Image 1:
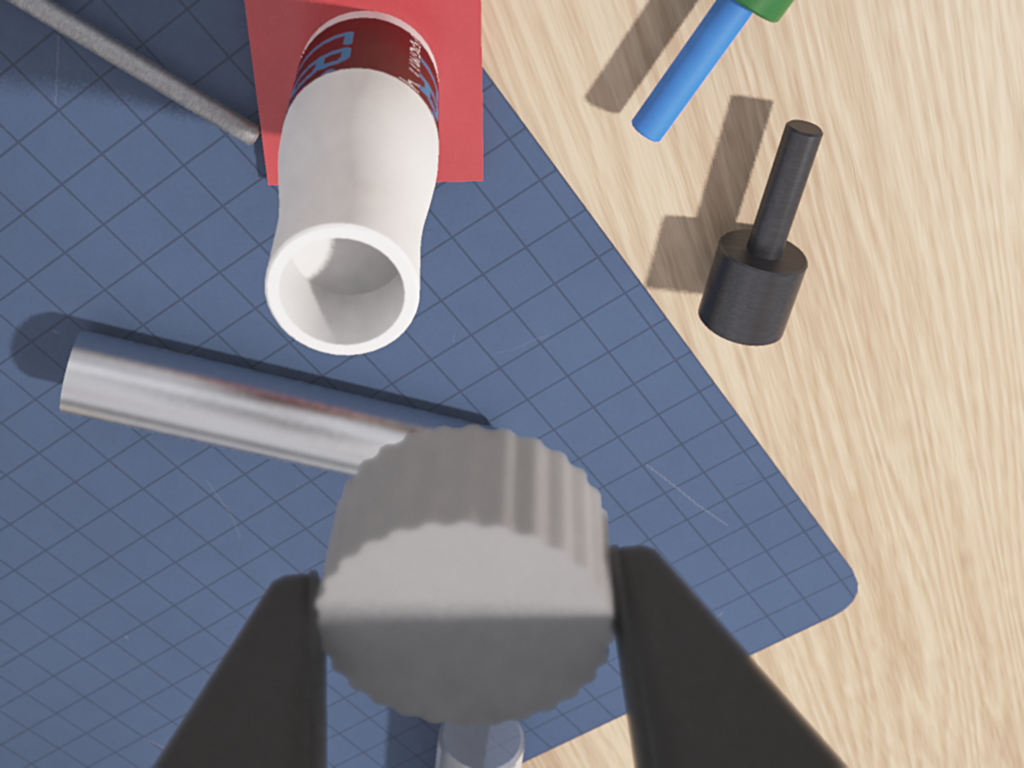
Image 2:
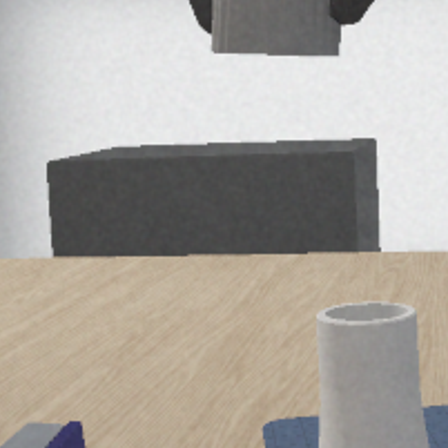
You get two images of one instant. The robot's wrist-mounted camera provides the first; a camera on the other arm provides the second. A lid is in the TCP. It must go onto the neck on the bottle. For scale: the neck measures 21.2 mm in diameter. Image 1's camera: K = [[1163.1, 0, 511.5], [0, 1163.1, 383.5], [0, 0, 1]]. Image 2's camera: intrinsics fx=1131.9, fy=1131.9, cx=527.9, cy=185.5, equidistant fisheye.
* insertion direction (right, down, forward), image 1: [-0.05, -0.58, 0.81]
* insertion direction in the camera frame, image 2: [0.02, 0.99, 0.10]
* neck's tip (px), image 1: [342, 293]

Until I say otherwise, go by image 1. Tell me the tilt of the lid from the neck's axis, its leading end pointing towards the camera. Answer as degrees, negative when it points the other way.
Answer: 1

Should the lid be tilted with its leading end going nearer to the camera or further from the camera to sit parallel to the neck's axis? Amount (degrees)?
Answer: further, 1°
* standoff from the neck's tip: 54 mm

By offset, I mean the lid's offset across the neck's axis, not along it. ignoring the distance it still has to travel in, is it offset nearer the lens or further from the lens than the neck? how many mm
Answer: nearer the lens, 6 mm
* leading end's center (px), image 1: [471, 531]
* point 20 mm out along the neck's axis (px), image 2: [362, 216]
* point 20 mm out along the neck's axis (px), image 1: [331, 377]
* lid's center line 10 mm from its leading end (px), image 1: [466, 607]
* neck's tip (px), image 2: [366, 311]

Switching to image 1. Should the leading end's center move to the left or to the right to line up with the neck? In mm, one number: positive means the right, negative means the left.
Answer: -16

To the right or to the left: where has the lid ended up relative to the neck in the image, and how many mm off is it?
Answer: To the right, 16 mm
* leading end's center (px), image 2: [275, 54]
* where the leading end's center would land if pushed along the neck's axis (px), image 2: [286, 311]
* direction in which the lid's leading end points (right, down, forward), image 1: [0.02, -0.59, 0.81]
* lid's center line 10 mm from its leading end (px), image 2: [277, 6]
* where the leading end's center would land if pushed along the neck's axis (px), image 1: [461, 259]
